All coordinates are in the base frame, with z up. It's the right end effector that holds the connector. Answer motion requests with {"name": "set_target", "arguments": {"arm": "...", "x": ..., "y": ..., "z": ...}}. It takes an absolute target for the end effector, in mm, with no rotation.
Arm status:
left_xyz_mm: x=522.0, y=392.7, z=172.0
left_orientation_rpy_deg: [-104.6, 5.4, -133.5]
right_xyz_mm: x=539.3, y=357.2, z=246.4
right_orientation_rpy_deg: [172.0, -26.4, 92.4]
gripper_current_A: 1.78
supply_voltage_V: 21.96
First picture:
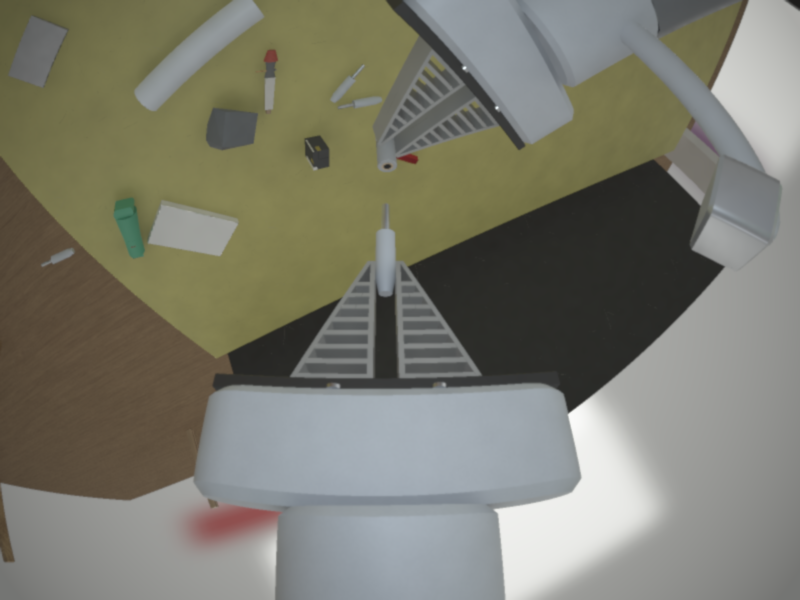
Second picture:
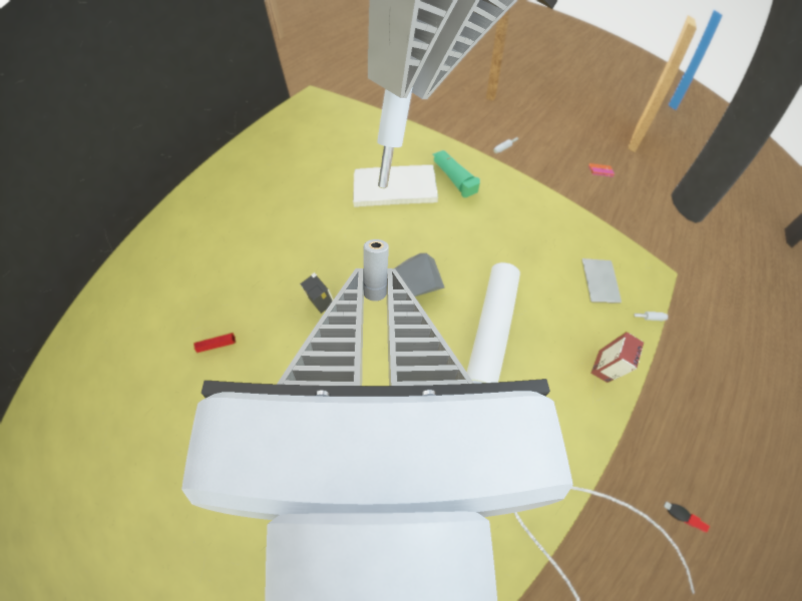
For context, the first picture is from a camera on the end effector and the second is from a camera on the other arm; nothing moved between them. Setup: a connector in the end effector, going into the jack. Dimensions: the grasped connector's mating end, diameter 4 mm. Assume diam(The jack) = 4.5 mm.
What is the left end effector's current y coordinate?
392.7
